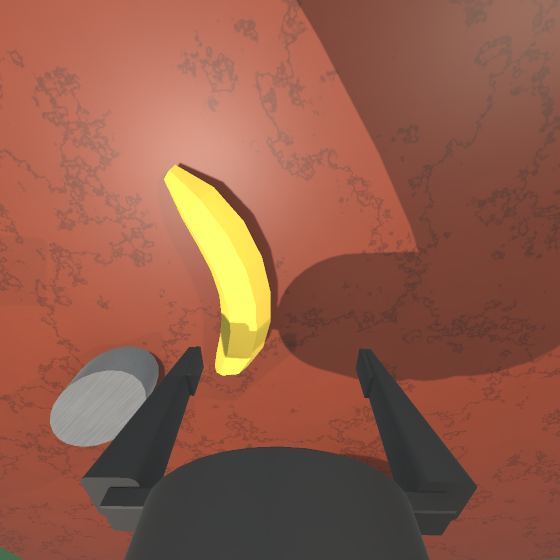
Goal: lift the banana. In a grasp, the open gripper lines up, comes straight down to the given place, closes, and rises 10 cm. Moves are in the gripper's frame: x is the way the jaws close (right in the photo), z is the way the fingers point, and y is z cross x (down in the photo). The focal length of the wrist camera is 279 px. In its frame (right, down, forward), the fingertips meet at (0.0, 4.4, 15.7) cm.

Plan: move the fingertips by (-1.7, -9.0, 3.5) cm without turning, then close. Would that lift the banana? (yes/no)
no

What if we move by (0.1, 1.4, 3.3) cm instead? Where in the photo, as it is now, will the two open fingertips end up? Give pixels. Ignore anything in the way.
(217, 337) and (344, 338)

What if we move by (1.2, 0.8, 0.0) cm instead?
(225, 367) and (376, 369)
